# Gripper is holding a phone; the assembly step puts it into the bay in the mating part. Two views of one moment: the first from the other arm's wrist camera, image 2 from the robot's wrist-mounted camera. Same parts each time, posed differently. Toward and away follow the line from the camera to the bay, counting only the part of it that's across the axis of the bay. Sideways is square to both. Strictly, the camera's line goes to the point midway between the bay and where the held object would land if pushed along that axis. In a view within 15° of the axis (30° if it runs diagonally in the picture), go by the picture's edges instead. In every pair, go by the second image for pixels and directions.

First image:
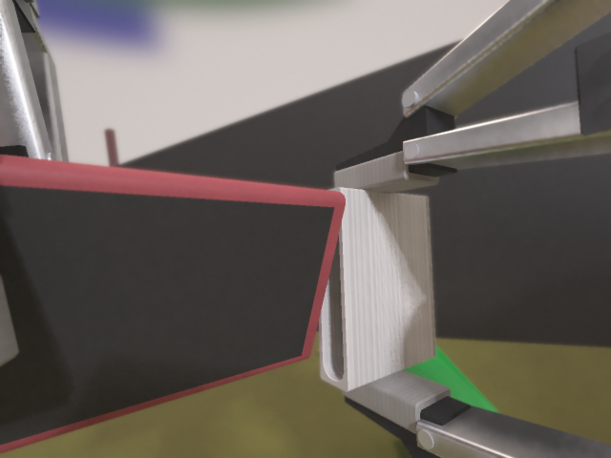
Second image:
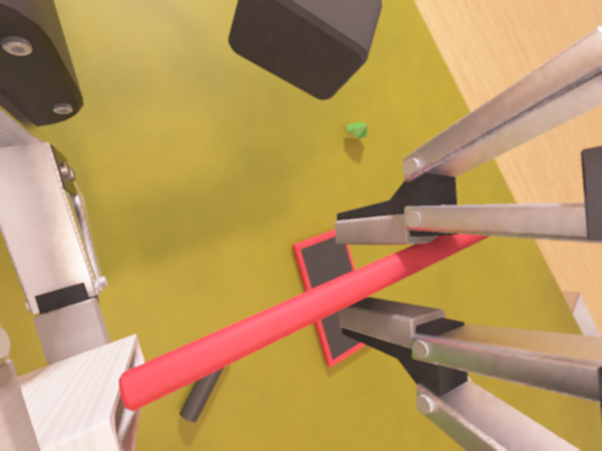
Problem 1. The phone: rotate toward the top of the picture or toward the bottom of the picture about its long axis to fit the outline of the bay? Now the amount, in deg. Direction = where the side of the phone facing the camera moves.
Down, 21°
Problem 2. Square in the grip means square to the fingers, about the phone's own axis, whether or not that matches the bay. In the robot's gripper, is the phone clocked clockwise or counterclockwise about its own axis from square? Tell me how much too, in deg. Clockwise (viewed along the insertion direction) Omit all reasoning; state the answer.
Clockwise, 22°
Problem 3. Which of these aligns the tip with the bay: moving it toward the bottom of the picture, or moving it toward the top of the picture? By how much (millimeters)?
Up, 2 mm
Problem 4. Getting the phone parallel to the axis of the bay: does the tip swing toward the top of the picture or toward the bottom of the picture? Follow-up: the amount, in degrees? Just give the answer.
Up, 2°
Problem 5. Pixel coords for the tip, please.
(145,387)
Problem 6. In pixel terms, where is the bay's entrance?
(133,385)

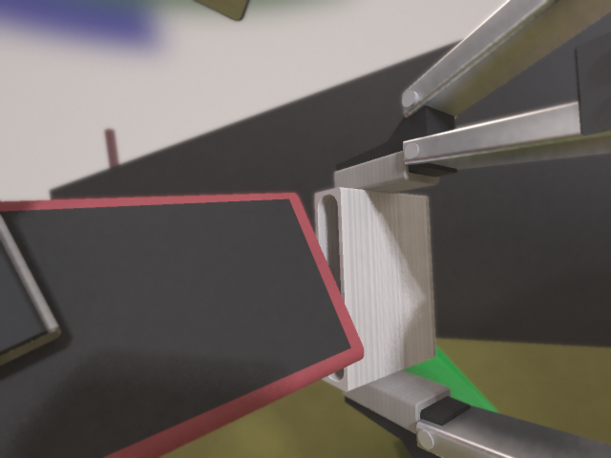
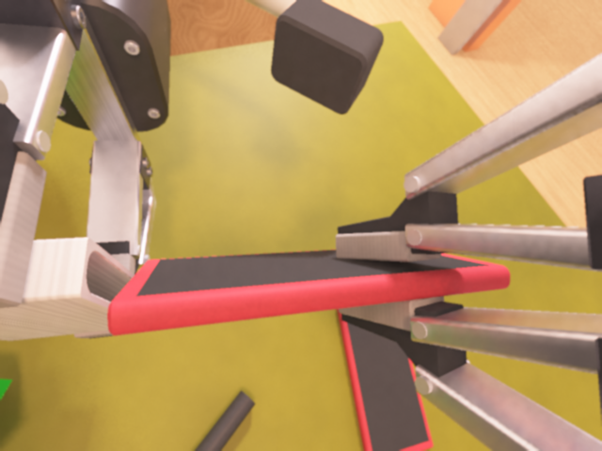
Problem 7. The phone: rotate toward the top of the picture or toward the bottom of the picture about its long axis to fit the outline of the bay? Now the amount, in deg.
Up, 27°
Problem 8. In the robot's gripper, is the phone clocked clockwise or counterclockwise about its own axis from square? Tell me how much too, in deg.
Counterclockwise, 7°
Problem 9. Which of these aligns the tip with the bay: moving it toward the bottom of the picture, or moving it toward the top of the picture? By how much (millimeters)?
Down, 1 mm
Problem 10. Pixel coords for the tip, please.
(133,287)
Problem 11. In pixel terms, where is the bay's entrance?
(128,293)

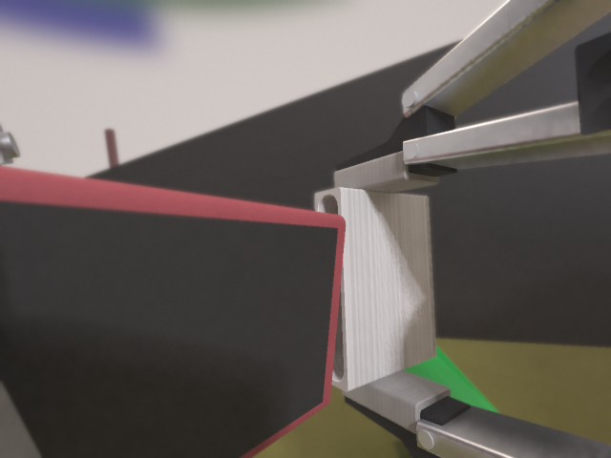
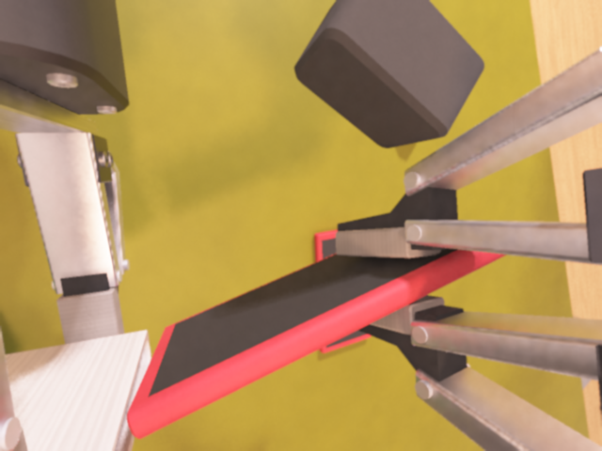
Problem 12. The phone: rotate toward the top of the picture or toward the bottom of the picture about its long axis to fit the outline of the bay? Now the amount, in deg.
Down, 7°
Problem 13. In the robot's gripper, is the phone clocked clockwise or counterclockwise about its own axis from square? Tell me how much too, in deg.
Counterclockwise, 7°
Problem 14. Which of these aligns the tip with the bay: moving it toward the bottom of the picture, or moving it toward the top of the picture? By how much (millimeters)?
Down, 8 mm
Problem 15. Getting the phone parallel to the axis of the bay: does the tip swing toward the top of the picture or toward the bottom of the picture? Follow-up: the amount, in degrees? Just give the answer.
Up, 13°
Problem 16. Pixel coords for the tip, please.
(154,369)
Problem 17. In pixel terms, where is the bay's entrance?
(135,400)
